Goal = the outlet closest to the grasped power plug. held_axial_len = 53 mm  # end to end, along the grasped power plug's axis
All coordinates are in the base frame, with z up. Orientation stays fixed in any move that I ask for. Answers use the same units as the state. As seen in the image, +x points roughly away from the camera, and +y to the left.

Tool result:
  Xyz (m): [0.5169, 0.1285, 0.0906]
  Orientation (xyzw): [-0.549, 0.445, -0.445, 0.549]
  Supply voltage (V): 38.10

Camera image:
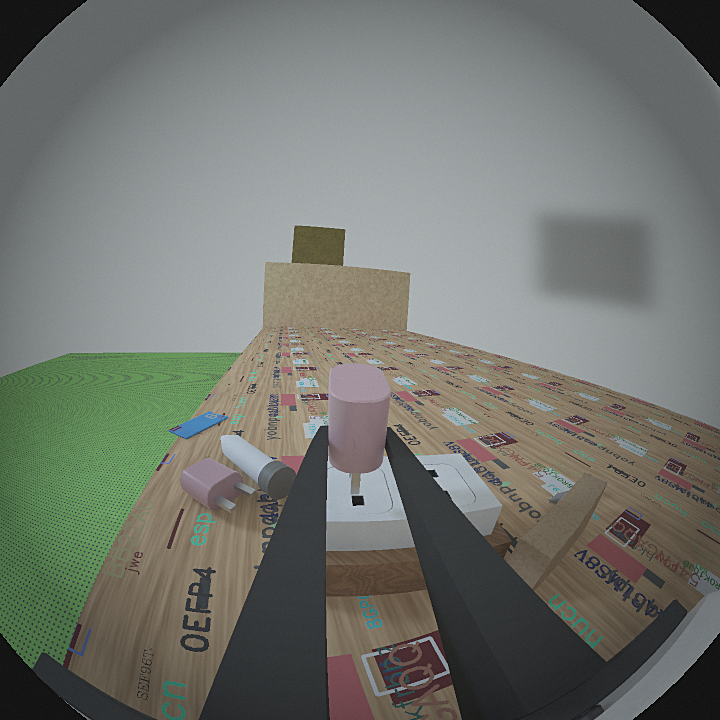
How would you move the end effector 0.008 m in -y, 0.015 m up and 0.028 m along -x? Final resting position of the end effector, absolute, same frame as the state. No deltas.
[0.4889, 0.1205, 0.1056]
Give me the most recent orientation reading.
[-0.549, 0.445, -0.445, 0.549]
